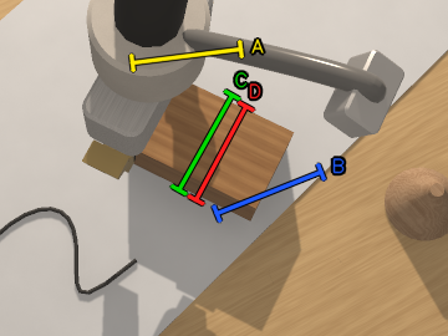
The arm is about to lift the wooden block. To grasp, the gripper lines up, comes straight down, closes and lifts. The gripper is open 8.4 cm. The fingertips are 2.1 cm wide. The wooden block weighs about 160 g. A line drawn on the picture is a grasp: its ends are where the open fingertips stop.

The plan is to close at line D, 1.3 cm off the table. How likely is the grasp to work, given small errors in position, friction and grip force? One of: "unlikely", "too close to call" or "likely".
likely
